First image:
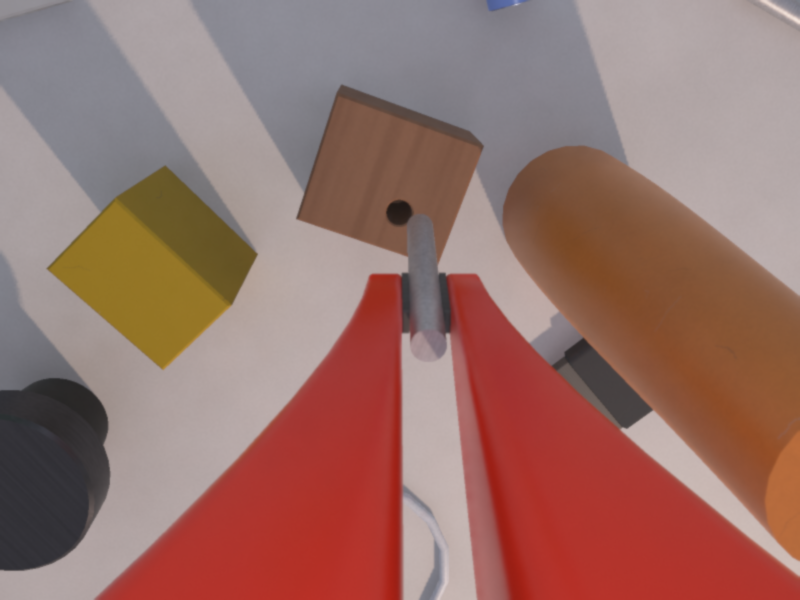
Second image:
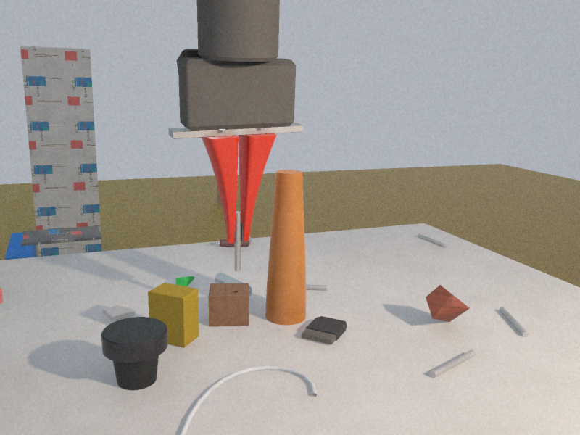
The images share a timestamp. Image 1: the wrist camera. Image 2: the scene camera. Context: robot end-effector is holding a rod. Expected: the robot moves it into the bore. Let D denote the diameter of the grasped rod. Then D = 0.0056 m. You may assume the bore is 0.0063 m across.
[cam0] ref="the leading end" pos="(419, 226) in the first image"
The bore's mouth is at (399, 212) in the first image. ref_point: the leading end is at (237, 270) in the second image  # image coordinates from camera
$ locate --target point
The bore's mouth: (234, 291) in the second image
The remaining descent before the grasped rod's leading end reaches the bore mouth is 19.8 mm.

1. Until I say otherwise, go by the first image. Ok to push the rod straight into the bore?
Not yet. Swing the rod's rear end 5.2° toward the top of the picture, pivoting on its leading end. Shift the rod 3.9 mm left and 1.4 mm toward the bottom of the picture. Then slide it straight in.
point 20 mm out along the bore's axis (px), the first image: (402, 232)
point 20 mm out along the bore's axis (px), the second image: (234, 270)
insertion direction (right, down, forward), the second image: [-0.03, 0.97, 0.24]
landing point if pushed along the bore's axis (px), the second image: (237, 290)
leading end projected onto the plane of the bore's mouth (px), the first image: (415, 207)
